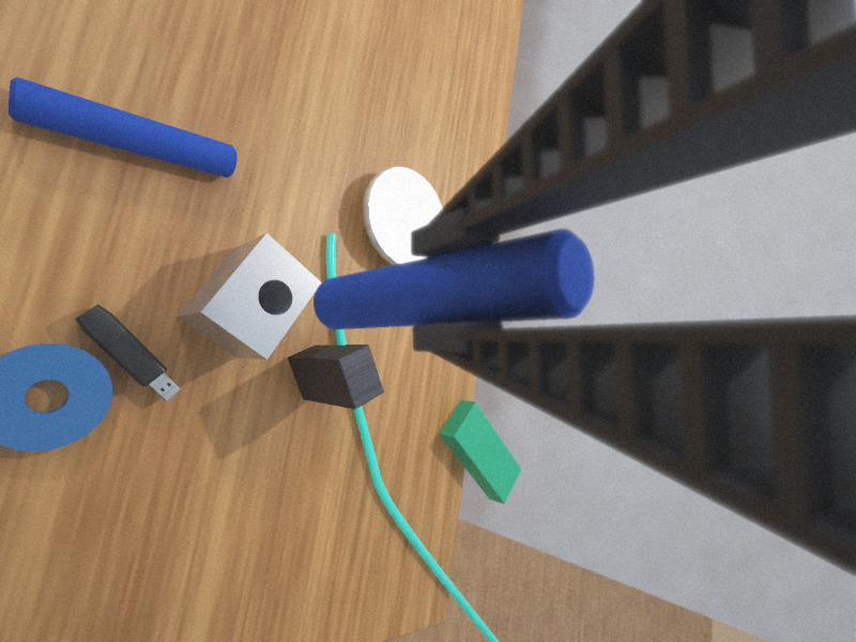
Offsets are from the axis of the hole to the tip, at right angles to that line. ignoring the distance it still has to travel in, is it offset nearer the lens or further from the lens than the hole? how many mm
nearer the lens, 17.0 mm
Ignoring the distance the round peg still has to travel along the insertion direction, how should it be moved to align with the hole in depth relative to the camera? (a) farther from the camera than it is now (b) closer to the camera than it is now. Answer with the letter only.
a
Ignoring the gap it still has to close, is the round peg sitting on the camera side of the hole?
Yes
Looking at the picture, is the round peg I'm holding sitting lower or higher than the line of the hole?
lower
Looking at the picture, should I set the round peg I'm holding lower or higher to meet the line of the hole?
higher
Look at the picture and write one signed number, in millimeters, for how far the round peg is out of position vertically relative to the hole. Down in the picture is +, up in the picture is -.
+6.4 mm
